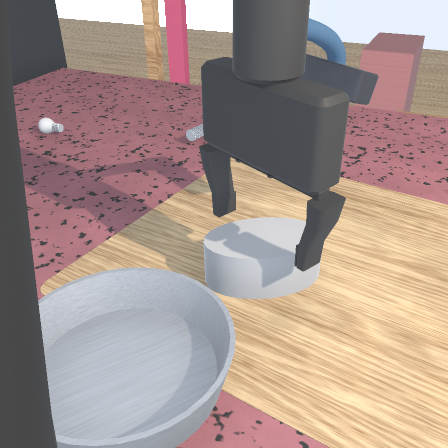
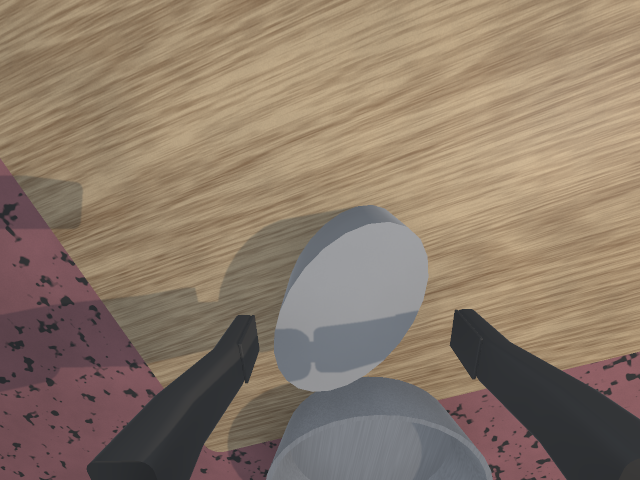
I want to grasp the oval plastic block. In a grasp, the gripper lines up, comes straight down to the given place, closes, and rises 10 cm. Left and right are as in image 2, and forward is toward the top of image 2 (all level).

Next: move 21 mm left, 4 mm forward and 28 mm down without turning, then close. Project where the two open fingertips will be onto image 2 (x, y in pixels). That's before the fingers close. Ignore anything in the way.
(232, 293) and (389, 288)

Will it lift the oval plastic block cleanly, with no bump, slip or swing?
No.
